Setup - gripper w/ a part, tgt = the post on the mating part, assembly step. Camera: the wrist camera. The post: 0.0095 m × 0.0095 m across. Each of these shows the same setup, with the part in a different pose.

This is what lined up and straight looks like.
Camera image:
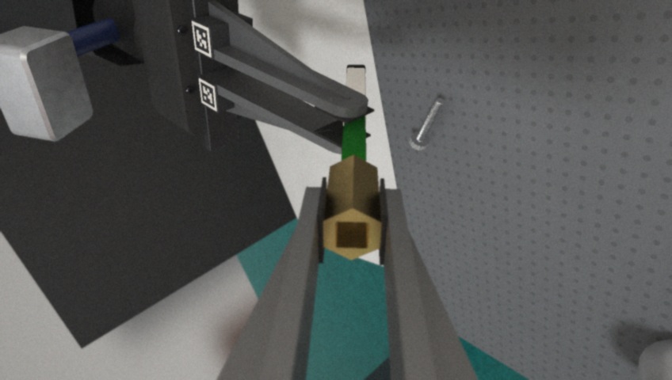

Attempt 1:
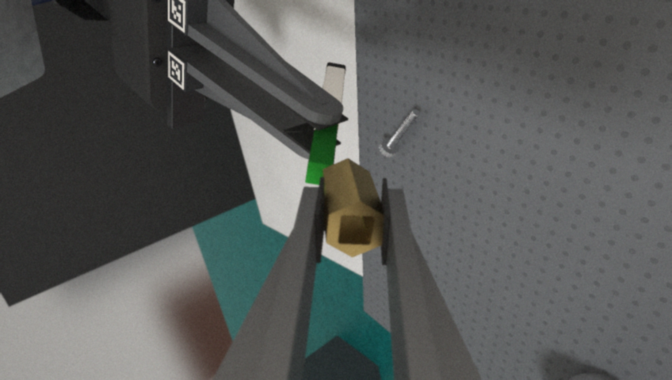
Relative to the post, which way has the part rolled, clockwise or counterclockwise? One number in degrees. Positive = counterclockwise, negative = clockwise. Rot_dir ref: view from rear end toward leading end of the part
4
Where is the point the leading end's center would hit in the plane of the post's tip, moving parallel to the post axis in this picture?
[345, 177]
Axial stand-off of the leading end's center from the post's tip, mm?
3.5 mm
